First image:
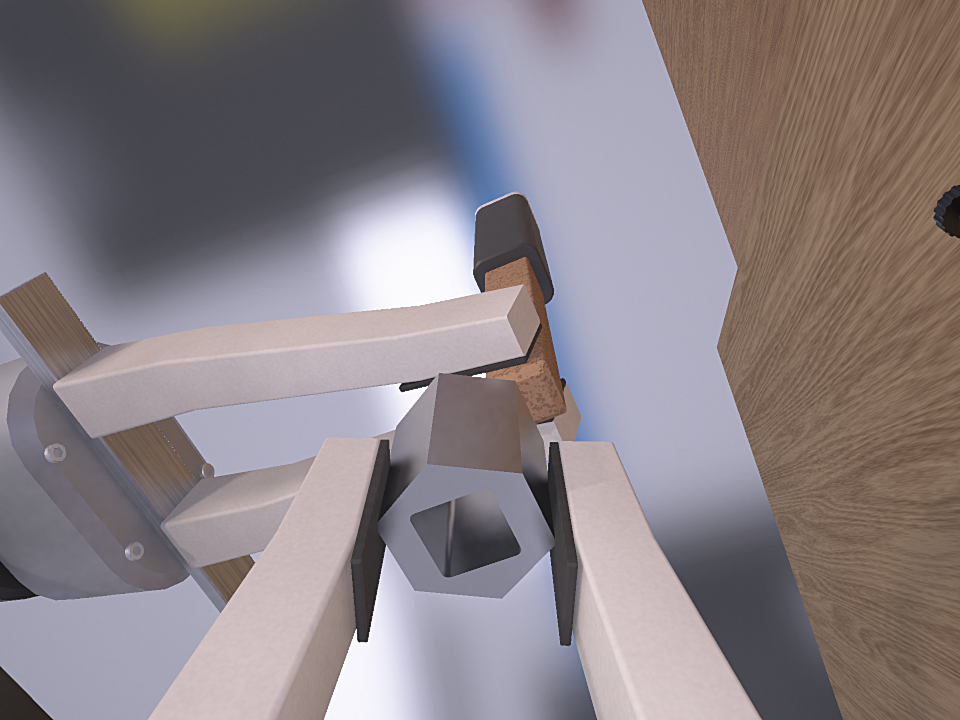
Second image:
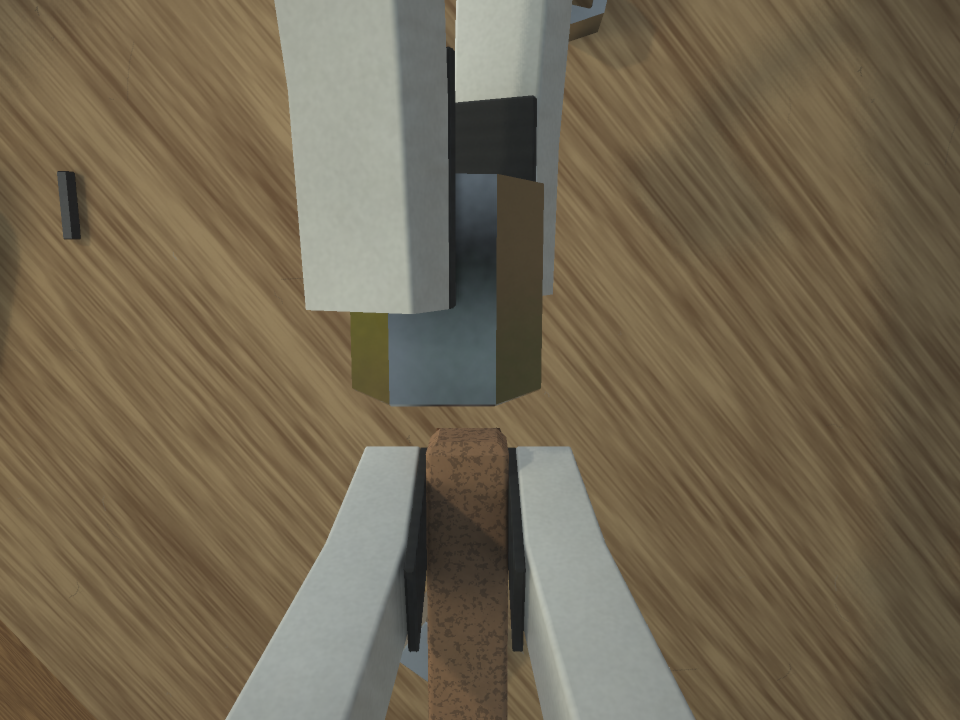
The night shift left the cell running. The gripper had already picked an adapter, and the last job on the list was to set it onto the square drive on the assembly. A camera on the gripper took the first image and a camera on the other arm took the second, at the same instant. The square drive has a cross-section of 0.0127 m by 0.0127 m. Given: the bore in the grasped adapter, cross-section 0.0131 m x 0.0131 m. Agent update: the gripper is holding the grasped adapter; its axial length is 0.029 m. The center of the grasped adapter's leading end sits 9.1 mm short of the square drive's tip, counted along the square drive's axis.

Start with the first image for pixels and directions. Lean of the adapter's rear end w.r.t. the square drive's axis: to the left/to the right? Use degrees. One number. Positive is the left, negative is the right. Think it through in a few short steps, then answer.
Leading end at (470, 432)
20 mm back along its center line: (467, 498)
If it were straight, that would be at (468, 497)
The difference has a component of 0.6 px to the left
At about 6.27 px/mm, that's 0.6 / 6.27 = 0.1 mm
Its rear end leans asin(0.1 / 20) = 0° that way
Answer: 0
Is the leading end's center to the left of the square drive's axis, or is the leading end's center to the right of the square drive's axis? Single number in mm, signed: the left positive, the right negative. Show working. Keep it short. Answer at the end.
Leading end at (470, 432), square drive at (526, 401)
Gap along the axis ≈ 9.1 mm
Pushed straight on, it lands at (471, 408)
Its miss has a component of 56.1 px to the left
Scale that way ≈ 5.14 px/mm
Offset = 56.1 / 5.14 = 10.9 mm
Answer: +10.9
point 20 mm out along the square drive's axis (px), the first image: (533, 458)
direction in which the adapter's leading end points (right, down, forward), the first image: [0.01, -0.44, 0.90]
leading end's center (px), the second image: (446, 390)
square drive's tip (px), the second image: (467, 434)
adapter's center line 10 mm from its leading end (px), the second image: (446, 320)
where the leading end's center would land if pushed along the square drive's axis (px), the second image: (447, 451)
